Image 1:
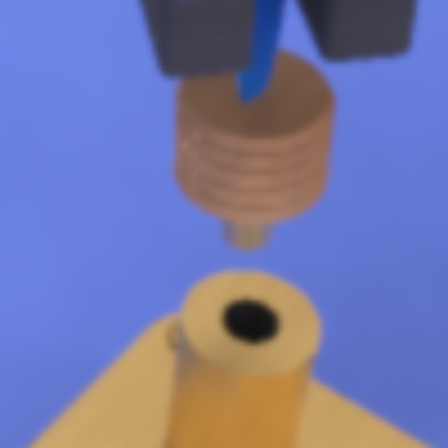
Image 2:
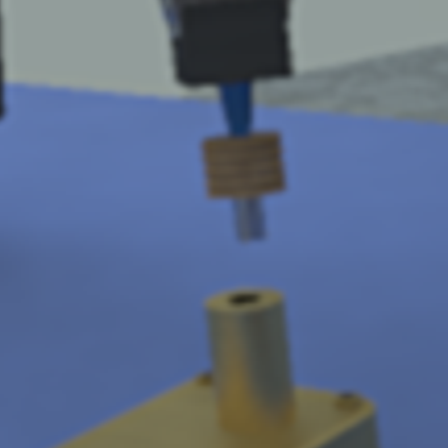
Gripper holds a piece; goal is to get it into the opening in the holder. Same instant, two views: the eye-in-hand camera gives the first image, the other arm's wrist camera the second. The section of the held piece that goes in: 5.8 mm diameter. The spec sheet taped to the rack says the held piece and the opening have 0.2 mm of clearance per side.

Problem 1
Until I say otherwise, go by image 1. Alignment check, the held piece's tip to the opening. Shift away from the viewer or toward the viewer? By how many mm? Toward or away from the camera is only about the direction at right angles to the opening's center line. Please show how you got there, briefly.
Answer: Image 1: tip at (246, 231), opening at (250, 321)
Image 2: tip at (251, 238), opening at (244, 299)
Let g be the gap along the axis, d the offset away from image 1's camera, and s the offset to the right in image 1
s ≈ -2.0 mm
In image 1 it looks 9.0 mm out along the axis: 0.68 g + 0.74 d + 0.01 s = 9.0
In image 2 it looks 10.9 mm out along the axis: 0.96 g - 0.06 d - 0.26 s = 10.9
Solving: g = 10.9 mm, d = 2.1 mm
Answer: Toward, 2.1 mm

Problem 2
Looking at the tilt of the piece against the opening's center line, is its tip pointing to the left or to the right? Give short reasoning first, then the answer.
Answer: Tip at (246, 231)
20 mm back along its center line: (256, 84)
If it were straight, that would be at (270, 84)
The difference has a component of 13.8 px to the left
At about 10.5 px/mm, that's 13.8 / 10.5 = 1.3 mm
Its top leans asin(1.3 / 20) = 4° that way, so its tip points to the right
Answer: Right
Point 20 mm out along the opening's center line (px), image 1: (274, 185)
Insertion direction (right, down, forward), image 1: [-0.02, 0.79, 0.61]
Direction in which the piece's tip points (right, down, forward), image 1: [0.05, 0.79, 0.61]
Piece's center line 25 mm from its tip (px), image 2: (237, 105)
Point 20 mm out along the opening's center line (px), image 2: (232, 193)
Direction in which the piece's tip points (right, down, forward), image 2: [0.11, 0.99, 0.04]
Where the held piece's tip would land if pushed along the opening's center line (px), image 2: (257, 295)
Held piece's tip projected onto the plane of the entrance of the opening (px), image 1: (234, 302)
